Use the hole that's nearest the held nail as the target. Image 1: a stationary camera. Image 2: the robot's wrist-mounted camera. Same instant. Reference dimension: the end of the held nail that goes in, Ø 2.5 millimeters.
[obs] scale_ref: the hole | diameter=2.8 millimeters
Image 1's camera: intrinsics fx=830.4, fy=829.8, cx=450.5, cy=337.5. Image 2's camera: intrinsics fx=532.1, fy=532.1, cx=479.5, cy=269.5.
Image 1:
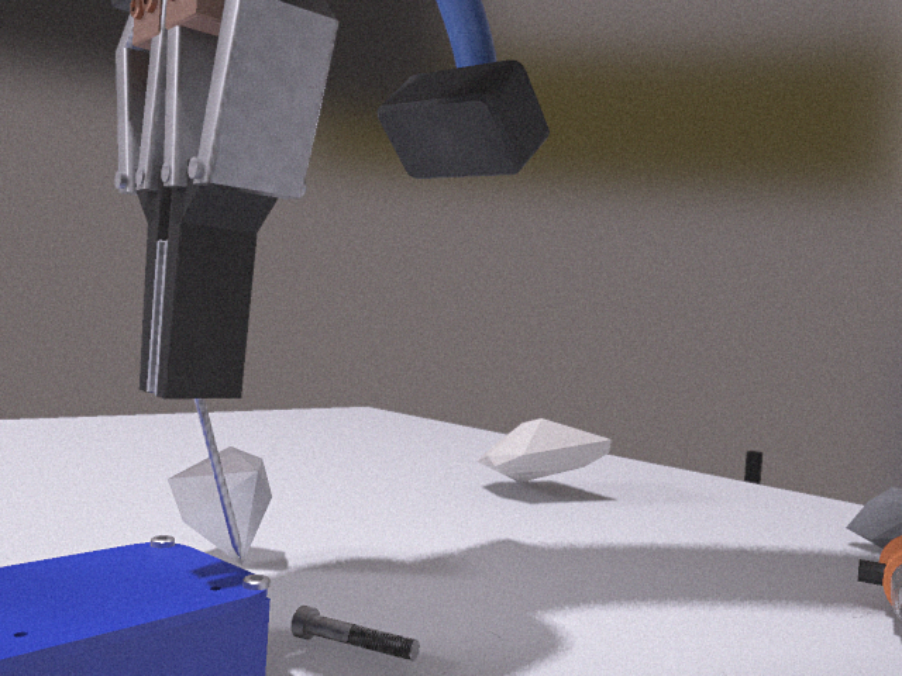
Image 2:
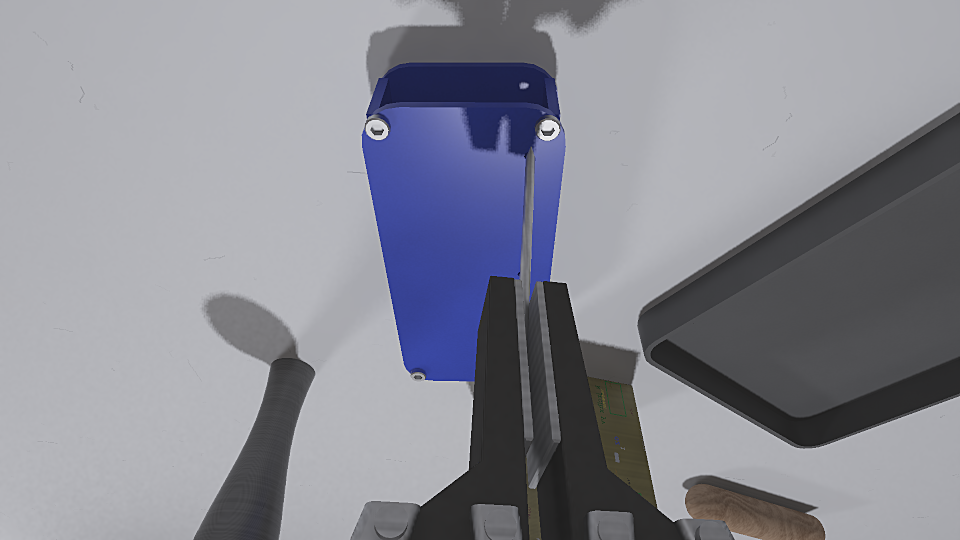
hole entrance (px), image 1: [215, 588]
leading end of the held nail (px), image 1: [240, 557]
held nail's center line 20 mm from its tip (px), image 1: [221, 486]
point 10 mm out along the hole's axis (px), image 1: [217, 549]
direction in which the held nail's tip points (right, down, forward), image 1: [0.18, 0.96, 0.22]
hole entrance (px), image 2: [529, 156]
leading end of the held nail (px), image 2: [531, 146]
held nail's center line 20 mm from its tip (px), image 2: [528, 210]
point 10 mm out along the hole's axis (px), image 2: [530, 177]
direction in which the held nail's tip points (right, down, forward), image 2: [0.08, -0.89, 0.46]
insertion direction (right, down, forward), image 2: [0.03, -0.71, 0.71]
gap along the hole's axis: 6.5 mm
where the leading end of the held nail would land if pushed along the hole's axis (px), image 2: [530, 133]
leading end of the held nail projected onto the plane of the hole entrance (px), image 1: [238, 583]
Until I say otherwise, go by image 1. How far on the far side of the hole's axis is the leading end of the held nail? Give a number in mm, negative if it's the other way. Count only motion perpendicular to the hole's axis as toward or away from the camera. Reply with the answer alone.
4.2
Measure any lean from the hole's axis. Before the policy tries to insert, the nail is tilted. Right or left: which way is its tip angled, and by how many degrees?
Right, 16.4 degrees
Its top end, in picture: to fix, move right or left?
right
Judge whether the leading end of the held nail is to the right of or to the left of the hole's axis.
right
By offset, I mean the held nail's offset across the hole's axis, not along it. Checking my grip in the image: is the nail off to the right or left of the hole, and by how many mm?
Right, 5.6 mm
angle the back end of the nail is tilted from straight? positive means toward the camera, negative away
+7.6°
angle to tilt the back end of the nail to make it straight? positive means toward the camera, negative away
-7.6°
